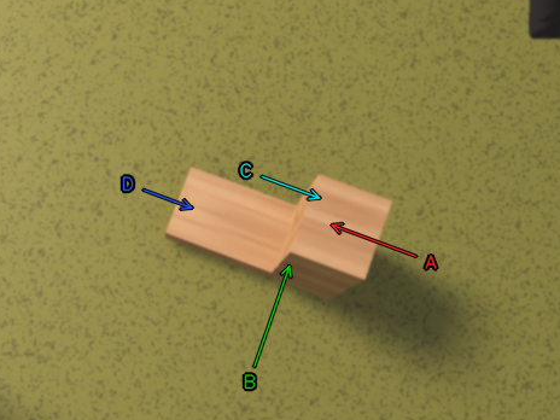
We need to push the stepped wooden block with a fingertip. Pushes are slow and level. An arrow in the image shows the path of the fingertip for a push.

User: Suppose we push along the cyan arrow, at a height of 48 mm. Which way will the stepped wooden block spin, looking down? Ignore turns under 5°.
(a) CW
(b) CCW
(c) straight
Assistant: a

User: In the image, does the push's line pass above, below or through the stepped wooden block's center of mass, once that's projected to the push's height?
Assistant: Above it

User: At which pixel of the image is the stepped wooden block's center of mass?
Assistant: [299, 236]

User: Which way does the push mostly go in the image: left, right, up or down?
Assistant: right

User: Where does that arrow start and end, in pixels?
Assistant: From [261, 176] to [319, 197]
